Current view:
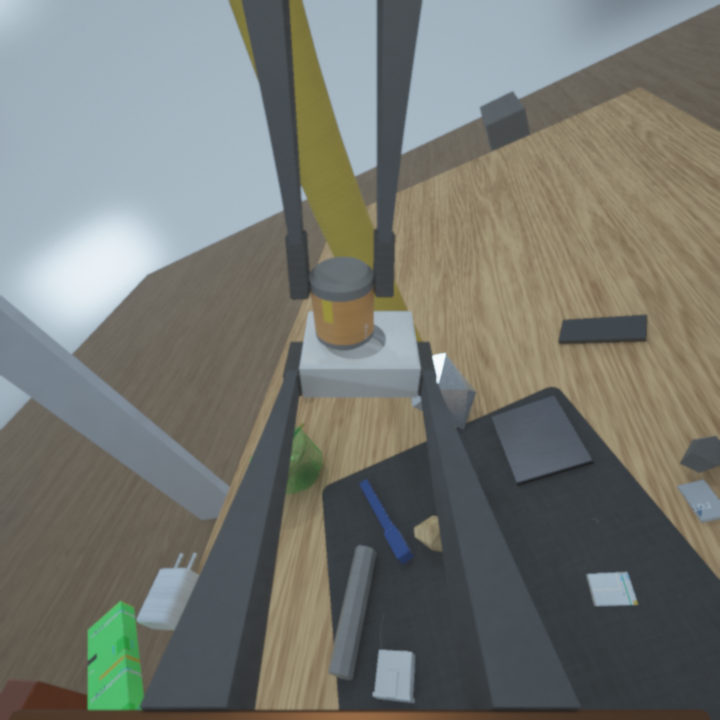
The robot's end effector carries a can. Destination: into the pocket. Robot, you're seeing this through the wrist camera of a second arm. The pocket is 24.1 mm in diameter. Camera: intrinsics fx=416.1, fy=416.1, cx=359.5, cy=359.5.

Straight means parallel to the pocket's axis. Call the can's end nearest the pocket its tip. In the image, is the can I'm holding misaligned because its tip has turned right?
Yes

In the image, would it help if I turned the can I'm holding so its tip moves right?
No

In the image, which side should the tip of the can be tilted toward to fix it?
Left

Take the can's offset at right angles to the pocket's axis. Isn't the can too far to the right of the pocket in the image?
No

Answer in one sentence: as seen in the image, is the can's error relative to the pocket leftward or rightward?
Its error is leftward.

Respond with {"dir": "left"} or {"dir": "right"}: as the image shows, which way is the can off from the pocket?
{"dir": "left"}

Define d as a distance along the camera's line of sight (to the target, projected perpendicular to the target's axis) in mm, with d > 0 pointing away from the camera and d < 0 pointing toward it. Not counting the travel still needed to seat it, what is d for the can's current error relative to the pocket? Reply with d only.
1.7

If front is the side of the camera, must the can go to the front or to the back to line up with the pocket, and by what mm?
To the front, 1.7 mm.
